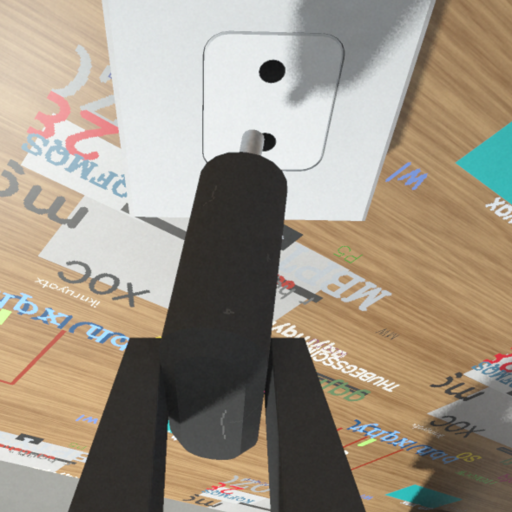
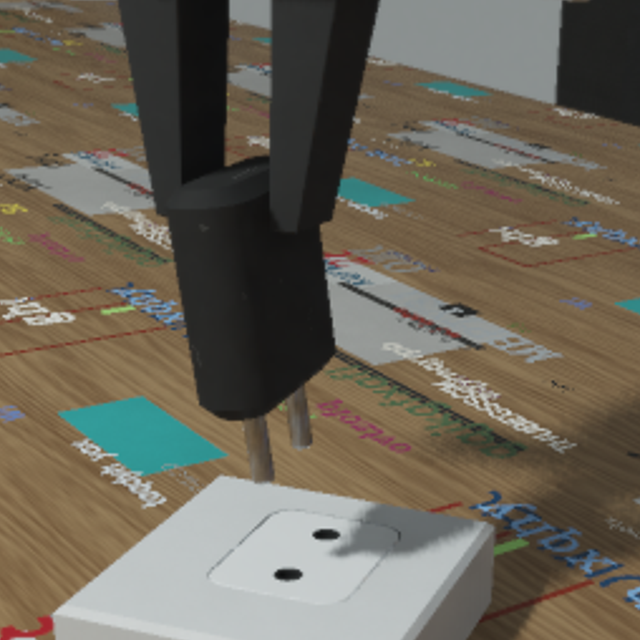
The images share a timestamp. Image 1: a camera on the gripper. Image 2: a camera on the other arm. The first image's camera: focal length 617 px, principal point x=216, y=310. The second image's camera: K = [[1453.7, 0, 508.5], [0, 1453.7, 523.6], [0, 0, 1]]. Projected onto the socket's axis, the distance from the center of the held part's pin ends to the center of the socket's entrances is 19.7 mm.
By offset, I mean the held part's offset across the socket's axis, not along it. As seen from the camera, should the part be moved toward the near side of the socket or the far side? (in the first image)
near

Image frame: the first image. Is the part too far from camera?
Yes

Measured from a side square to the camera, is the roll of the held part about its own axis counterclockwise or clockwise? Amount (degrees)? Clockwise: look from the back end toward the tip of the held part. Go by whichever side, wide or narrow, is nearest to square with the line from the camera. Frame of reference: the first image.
5 degrees counterclockwise

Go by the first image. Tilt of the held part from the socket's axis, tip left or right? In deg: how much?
8 degrees right

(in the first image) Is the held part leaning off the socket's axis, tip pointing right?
yes

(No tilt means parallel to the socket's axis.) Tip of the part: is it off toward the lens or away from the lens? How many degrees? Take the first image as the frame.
Away from the lens, 2°

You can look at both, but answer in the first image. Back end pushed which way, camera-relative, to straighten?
Away from the camera.
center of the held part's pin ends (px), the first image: x=251, y=173
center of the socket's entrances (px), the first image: x=268, y=108
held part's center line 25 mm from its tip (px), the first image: x=236, y=264
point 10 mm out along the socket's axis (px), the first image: x=270, y=138
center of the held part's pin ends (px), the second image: x=283, y=463
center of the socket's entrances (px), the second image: x=307, y=554
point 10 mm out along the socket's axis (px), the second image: x=307, y=509
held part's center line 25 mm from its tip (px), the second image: x=265, y=339
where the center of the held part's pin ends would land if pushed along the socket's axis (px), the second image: x=285, y=553
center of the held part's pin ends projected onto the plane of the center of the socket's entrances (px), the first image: x=248, y=113

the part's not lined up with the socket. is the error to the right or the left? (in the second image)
to the left

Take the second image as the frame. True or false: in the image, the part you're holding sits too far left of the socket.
True
